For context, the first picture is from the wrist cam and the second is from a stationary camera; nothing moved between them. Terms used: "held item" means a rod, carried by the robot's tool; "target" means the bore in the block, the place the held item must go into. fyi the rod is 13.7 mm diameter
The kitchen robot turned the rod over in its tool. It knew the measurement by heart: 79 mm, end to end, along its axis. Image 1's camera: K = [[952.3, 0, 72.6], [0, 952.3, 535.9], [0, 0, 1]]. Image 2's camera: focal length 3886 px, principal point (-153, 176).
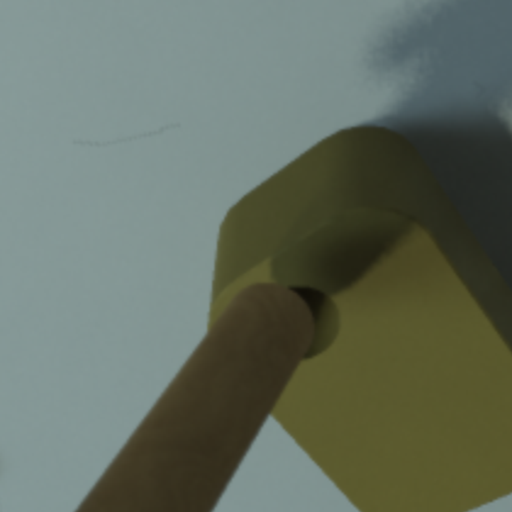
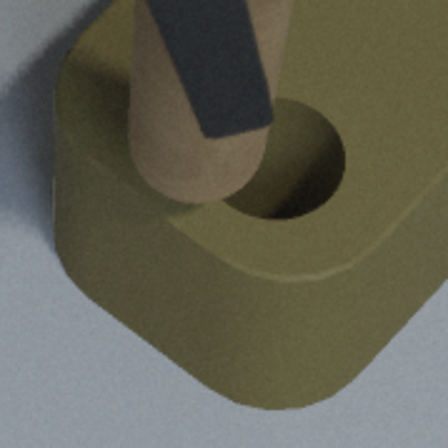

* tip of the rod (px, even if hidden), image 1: (271, 322)
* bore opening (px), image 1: (294, 324)
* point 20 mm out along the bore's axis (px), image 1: (294, 398)
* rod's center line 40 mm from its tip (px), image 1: (170, 474)
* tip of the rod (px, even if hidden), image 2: (196, 138)
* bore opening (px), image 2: (273, 158)
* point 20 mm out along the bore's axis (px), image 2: (284, 53)
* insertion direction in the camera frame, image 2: [0.04, 0.51, 0.86]
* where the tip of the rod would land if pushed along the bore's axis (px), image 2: (191, 207)
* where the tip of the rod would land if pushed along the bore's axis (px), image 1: (273, 273)
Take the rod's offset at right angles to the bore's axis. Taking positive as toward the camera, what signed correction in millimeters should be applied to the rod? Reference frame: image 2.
-6.8 mm
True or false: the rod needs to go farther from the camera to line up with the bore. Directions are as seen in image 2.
True
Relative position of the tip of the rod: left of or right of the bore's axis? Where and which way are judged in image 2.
left
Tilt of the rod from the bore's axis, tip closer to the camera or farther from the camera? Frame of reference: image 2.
farther
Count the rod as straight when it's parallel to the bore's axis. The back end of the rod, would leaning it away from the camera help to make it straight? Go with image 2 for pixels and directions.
Yes
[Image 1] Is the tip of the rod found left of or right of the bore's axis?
left
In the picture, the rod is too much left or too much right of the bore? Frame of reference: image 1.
Too much left
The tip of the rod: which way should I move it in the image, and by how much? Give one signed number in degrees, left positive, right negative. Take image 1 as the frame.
17°
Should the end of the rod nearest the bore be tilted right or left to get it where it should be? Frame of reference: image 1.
left
